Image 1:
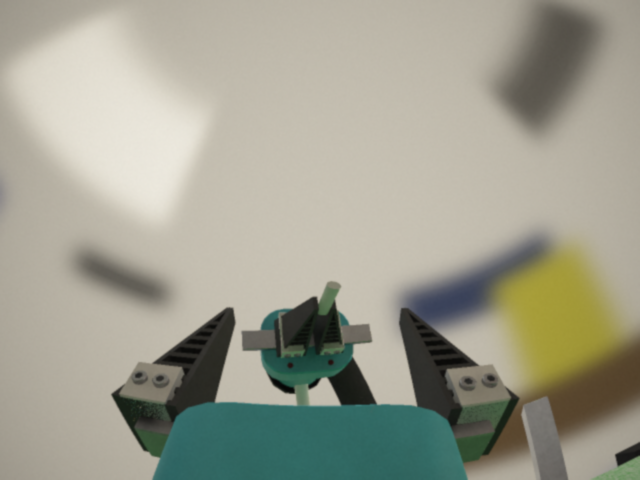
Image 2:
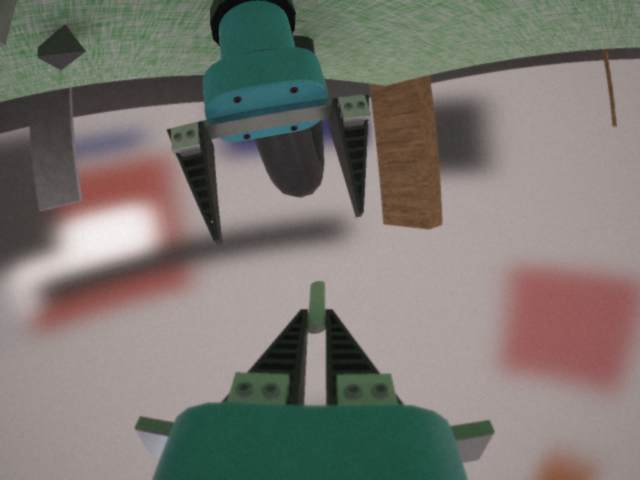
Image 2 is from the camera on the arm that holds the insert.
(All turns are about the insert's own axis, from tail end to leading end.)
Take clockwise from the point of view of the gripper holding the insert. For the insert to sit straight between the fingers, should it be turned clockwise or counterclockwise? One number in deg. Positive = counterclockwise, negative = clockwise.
-15

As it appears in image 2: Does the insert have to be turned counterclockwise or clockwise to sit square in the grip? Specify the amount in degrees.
15 degrees clockwise

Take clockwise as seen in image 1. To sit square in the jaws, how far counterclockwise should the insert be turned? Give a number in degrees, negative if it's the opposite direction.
15

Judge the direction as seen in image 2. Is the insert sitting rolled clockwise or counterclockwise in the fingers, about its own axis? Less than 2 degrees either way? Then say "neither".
Counterclockwise

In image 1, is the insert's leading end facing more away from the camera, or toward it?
Toward
